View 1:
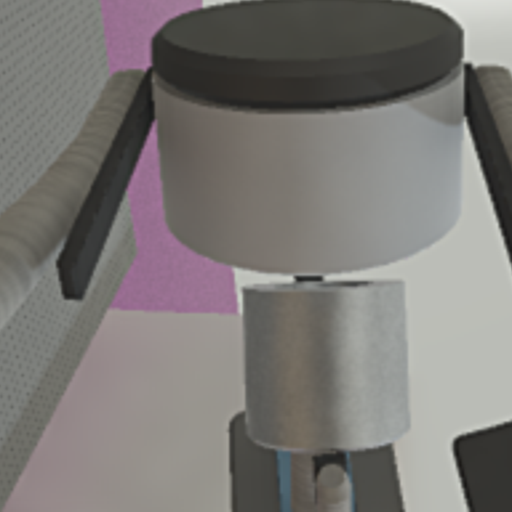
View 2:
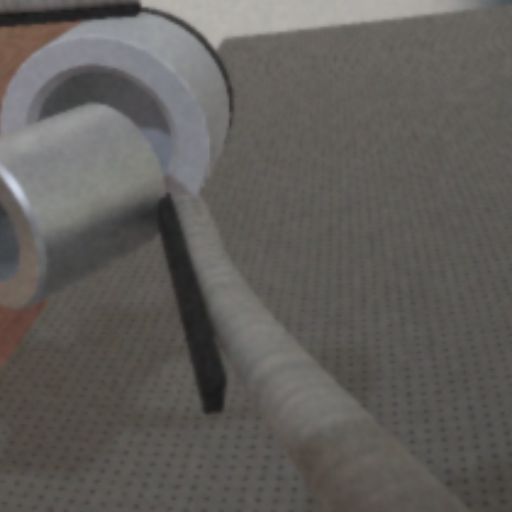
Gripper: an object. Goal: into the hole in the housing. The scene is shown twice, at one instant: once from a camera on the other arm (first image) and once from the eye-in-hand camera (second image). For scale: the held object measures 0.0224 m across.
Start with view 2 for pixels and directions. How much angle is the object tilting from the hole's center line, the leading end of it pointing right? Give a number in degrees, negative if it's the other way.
27
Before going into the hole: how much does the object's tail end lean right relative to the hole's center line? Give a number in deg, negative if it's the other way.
-27
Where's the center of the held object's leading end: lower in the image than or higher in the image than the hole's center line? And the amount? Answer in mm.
Higher, 2 mm
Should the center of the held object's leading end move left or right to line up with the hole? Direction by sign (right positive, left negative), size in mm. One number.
-7
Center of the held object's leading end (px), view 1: [323, 284]
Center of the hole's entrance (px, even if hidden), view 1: [312, 206]
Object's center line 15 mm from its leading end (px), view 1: [326, 387]
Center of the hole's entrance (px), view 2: [99, 143]
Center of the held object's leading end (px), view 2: [108, 177]
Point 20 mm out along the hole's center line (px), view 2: [53, 193]
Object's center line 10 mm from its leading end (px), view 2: [56, 201]
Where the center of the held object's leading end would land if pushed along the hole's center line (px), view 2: [139, 139]
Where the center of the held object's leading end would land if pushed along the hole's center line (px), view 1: [320, 184]
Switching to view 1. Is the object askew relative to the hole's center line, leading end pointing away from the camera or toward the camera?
Away
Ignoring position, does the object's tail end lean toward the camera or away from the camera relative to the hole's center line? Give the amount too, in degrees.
Toward, 27°
